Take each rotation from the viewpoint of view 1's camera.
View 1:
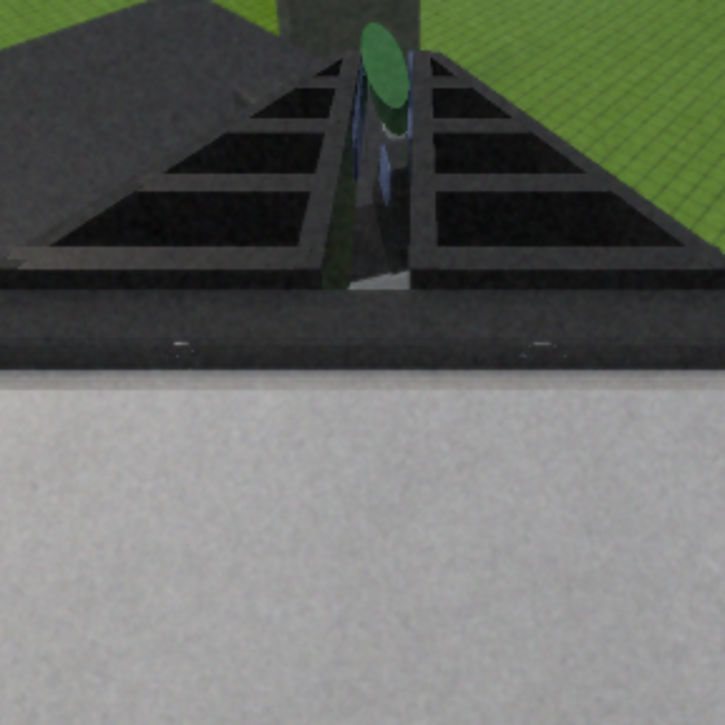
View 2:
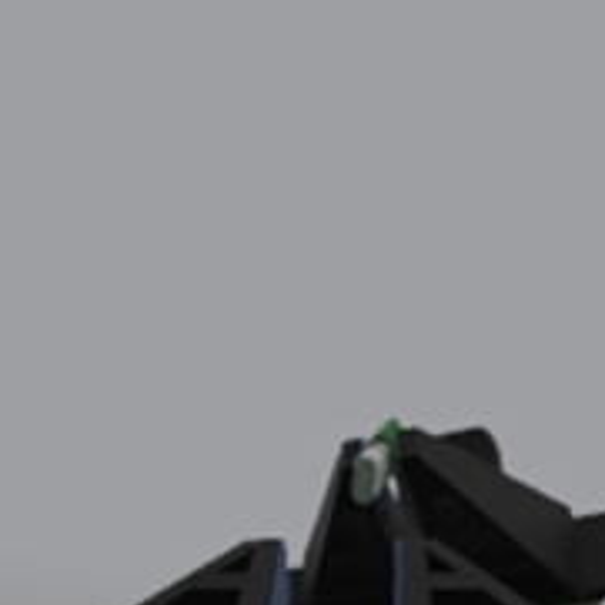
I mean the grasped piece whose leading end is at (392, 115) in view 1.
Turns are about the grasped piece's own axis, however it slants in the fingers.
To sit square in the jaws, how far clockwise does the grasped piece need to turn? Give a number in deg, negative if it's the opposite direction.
19
